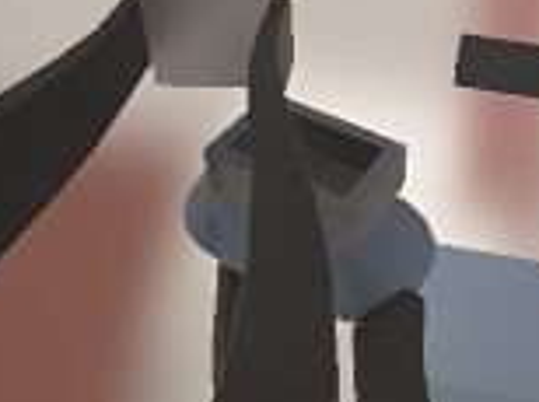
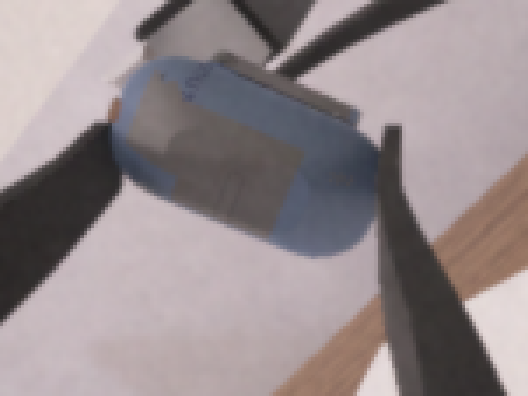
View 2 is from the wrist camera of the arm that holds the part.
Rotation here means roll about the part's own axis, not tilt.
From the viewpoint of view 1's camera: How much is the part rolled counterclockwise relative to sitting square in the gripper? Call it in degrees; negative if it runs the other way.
+24
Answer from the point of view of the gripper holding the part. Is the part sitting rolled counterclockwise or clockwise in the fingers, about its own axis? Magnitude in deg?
clockwise, 24°
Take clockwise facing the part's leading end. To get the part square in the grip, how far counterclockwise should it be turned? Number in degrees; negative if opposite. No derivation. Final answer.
-24
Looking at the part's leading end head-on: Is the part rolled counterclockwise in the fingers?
yes
